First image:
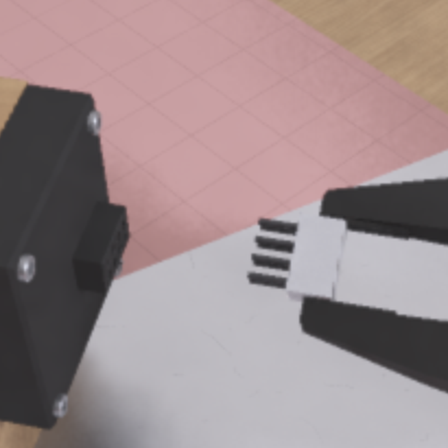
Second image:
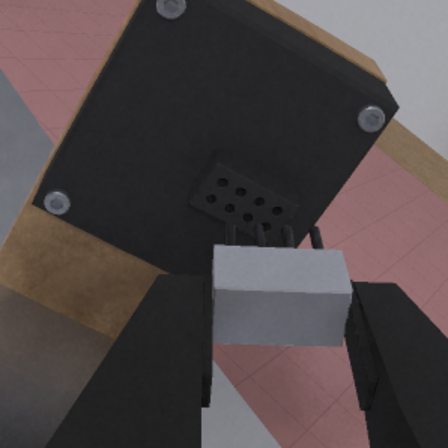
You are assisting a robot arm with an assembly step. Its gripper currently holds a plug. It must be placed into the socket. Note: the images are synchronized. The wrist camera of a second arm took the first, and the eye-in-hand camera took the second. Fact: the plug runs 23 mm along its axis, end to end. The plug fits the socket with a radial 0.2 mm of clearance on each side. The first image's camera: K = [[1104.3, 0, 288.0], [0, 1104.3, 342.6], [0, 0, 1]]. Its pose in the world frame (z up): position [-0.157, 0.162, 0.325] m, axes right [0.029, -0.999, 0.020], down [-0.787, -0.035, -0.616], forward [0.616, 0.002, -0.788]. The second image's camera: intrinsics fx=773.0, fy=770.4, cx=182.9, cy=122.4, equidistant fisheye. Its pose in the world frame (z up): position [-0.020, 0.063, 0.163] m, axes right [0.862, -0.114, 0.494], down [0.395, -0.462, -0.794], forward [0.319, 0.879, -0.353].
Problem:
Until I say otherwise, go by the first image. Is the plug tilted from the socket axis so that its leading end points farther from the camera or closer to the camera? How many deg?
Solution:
0°
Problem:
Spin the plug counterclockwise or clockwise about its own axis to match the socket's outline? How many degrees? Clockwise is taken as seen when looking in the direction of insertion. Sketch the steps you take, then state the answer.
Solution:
Across its leading end, its midline runs from [248, 280] to [260, 221]
Matched to the socket, that would run from [247, 273] to [261, 228]
So it's rolled about 27° counterclockwise
Answer: 27° clockwise
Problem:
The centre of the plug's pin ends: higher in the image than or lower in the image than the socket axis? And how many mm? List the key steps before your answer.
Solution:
Leading end at [254, 250], socket at [117, 249]
Gap along the axis ≈ 41.9 mm
Pushed straight in, it lands at [105, 226]
Its miss has a component of 21.2 px up in the image
Scale that way ≈ 3.56 px/mm
Offset = 21.2 / 3.56 = 6.0 mm
Answer: 6.0 mm higher
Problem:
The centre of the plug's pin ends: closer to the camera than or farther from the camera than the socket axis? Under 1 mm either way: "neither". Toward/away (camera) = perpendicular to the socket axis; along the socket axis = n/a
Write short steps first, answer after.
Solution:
The first image: leading end at [254, 250], socket at [117, 249]
The second image: leading end at [271, 240], socket at [244, 205]
Let g be the gap along the axis, d the offset away from the first image's camera, and s the offset downward in the first image
s ≈ -6.0 mm
In the first image it looks 36.3 mm out along the axis: 0.96 g + 0.27 d = 36.3
In the second image it looks 6.7 mm out along the axis: 0.49 g + 0.87 d + 0.09 s = 6.7
Solving: g = 42.1 mm, d = -15.4 mm
Answer: closer
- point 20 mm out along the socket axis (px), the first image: [184, 260]
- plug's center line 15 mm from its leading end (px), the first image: [308, 259]
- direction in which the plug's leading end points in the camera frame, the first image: [-0.98, -0.17, 0.11]
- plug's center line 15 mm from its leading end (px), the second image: [276, 288]
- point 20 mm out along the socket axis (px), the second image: [247, 250]
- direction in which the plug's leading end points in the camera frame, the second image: [0.03, -0.39, 0.92]
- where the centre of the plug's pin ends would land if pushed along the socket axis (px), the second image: [258, 145]
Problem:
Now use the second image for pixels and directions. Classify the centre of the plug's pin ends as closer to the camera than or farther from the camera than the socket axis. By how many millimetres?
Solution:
15.5 mm closer
